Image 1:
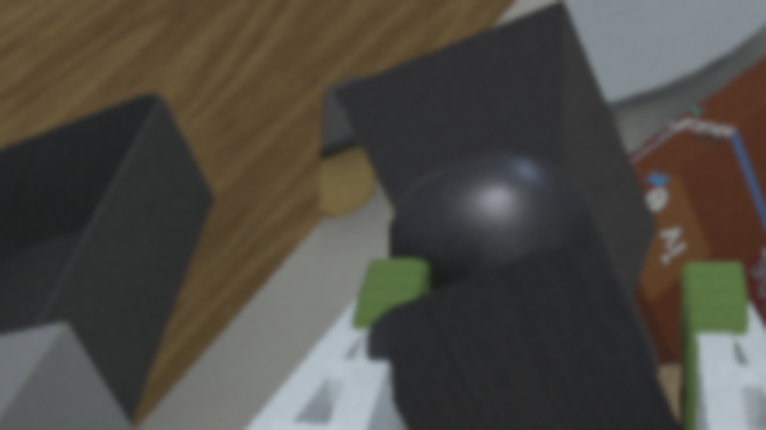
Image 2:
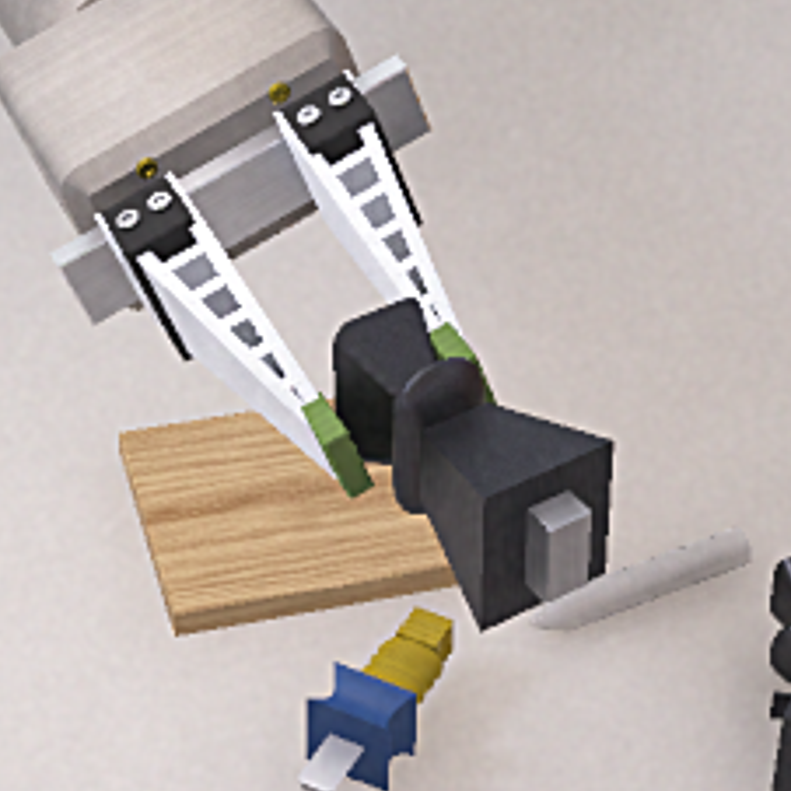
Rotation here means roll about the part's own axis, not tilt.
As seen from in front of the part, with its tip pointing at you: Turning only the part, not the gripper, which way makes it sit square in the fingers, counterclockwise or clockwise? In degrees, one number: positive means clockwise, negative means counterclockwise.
-20
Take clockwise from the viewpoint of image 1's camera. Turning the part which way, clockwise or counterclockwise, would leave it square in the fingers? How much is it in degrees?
20° clockwise
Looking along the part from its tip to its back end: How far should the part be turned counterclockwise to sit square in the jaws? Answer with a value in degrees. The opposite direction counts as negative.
20
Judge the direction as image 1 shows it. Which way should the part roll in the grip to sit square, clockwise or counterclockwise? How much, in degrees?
20° clockwise
